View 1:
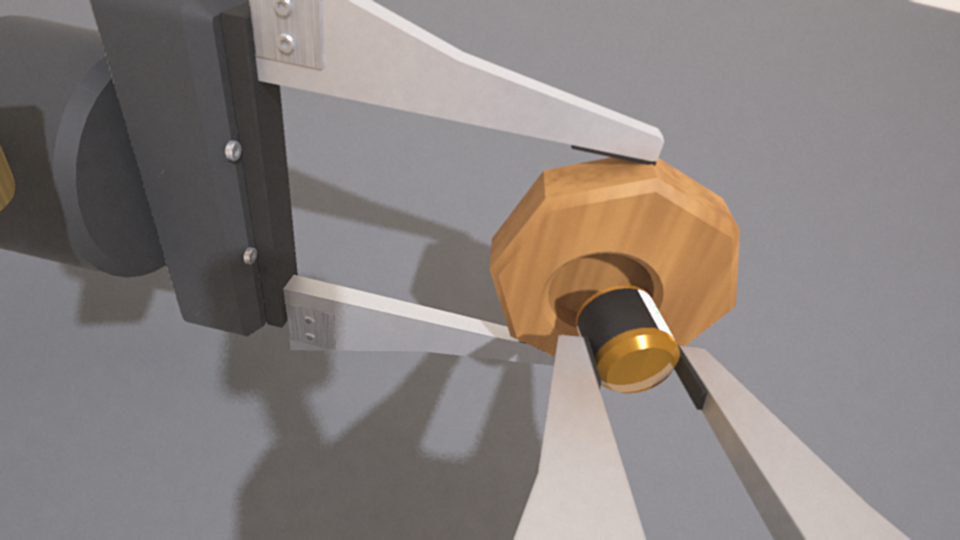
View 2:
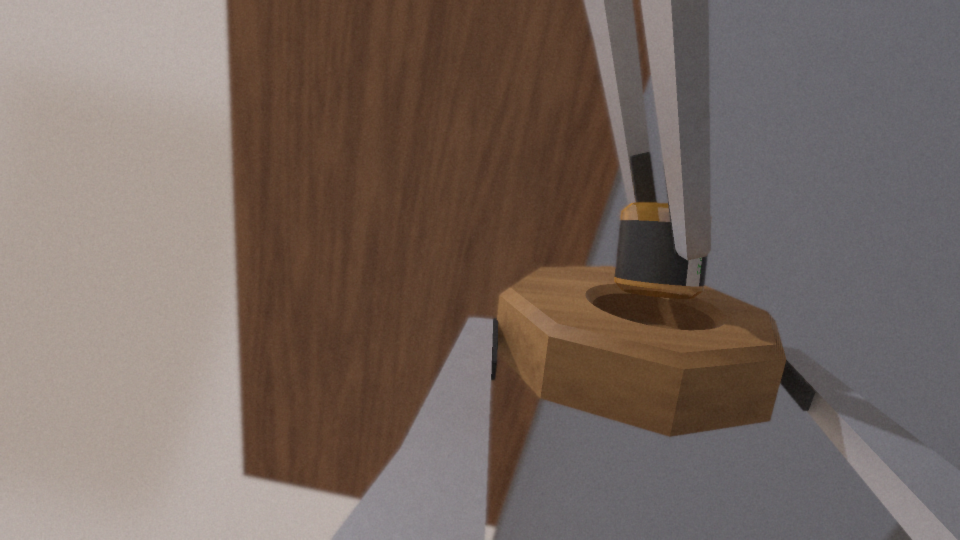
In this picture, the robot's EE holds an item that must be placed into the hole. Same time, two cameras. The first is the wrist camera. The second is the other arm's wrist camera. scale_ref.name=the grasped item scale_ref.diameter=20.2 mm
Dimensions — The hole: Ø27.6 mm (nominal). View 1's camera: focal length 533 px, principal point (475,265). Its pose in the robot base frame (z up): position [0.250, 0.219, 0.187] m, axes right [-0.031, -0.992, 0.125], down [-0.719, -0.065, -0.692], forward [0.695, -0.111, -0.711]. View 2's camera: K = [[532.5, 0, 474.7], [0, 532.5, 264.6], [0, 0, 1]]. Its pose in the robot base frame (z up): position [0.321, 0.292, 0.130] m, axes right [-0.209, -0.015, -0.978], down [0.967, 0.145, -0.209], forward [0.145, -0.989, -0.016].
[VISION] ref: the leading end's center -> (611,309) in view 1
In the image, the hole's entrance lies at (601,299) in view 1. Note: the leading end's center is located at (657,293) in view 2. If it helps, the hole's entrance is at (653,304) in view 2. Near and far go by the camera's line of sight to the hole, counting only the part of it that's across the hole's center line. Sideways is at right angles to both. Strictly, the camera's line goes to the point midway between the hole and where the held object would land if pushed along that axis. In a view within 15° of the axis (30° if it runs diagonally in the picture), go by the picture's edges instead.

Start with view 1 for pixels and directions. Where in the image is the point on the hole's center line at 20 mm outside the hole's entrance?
(611,356)

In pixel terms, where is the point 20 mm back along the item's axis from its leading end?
(639,368)

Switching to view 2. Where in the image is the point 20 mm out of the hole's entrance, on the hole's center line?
(669,219)

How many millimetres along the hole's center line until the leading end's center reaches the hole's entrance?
1.7 mm

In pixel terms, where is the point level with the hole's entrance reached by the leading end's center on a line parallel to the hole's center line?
(655,300)

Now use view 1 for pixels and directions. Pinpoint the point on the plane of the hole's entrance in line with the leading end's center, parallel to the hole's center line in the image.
(610,304)

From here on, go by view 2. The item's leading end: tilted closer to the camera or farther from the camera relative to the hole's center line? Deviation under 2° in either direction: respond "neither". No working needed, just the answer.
closer

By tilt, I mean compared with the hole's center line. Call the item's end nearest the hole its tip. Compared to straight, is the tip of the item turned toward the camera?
Yes

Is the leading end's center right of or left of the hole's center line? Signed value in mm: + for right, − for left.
0.3

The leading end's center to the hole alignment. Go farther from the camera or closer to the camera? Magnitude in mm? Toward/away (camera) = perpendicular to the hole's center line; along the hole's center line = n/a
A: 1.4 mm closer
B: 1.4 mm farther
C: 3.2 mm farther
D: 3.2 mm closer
D

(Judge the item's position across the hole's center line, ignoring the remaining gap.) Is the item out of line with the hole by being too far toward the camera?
No

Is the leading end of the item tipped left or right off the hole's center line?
right

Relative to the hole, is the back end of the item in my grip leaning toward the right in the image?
No

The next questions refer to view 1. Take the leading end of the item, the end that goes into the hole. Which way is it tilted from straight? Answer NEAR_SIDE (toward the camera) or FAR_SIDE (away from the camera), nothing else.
NEAR_SIDE

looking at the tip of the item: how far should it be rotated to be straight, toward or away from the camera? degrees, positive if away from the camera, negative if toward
+4°
